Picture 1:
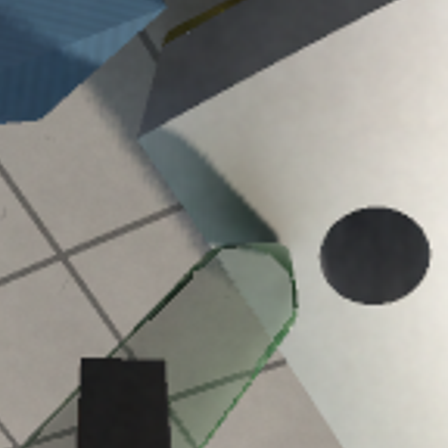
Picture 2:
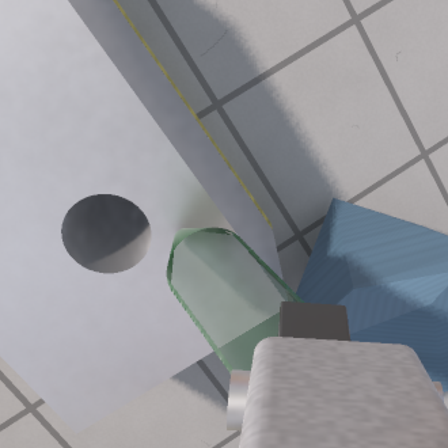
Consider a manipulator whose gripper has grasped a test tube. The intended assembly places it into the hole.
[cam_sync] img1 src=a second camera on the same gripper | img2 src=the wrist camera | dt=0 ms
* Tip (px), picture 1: (278, 255)
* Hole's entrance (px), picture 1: (375, 257)
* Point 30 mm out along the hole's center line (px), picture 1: (390, 364)
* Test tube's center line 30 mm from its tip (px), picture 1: (202, 345)
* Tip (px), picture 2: (183, 237)
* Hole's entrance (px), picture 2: (106, 234)
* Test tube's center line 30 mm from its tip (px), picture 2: (239, 304)
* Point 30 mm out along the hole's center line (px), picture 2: (87, 303)
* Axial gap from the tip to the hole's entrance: 1.8 mm
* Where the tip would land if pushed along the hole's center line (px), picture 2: (183, 234)
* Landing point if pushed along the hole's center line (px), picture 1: (278, 249)
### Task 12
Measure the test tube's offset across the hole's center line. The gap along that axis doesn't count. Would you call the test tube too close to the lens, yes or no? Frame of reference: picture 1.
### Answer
Yes
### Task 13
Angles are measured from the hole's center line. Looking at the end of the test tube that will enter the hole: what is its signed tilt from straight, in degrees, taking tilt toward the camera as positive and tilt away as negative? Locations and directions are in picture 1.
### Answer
-5°
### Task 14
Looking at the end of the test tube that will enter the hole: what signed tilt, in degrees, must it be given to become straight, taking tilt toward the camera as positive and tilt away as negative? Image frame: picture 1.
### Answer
5°
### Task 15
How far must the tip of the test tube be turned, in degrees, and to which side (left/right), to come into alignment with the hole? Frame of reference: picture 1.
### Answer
19 degrees, left
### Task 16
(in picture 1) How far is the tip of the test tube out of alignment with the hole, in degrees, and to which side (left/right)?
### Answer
19 degrees, right
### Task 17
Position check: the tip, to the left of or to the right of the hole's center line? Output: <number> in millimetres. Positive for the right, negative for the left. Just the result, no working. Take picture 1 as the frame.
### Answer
-14.9
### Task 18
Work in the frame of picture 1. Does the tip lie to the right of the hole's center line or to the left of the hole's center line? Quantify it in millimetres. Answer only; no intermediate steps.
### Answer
Left, 14.9 mm
